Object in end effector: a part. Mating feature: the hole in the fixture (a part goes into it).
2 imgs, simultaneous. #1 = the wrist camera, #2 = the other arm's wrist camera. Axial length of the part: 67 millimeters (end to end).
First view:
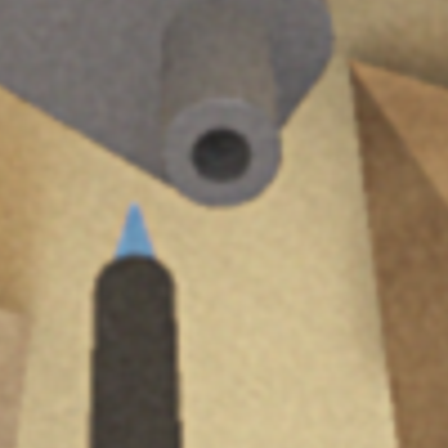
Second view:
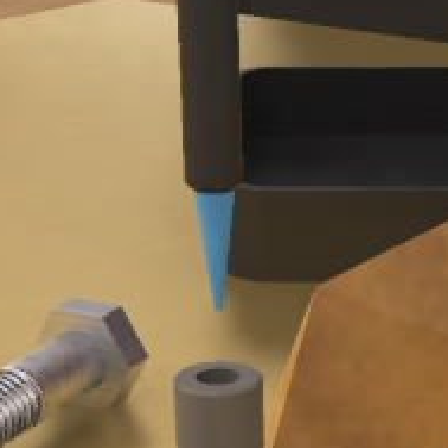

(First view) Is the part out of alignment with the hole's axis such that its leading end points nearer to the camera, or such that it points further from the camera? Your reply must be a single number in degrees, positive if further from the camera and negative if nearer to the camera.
0
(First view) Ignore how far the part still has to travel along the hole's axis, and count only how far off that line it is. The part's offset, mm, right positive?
-8.5 mm
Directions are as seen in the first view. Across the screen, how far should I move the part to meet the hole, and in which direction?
8.5 mm to the right
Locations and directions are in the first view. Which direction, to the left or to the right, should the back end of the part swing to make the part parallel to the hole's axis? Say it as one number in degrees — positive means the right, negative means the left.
-1
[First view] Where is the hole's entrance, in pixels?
(221, 155)
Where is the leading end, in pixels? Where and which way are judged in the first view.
(134, 208)
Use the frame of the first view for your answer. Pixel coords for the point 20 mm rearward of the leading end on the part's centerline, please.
(134, 307)
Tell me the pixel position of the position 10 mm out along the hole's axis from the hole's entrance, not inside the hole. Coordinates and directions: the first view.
(223, 197)
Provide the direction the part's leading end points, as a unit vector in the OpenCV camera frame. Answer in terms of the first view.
[0.02, -0.45, 0.89]
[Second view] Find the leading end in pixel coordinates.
(218, 309)
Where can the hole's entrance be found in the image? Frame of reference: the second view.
(217, 376)
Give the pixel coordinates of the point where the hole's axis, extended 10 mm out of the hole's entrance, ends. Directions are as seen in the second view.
(215, 307)
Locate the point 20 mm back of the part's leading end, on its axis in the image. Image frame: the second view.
(212, 156)
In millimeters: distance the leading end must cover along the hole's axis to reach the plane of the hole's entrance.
12.7 mm
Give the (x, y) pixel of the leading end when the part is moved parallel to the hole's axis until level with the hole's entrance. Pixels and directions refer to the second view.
(221, 400)
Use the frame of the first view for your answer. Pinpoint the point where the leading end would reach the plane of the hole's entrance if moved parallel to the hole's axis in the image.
(136, 154)
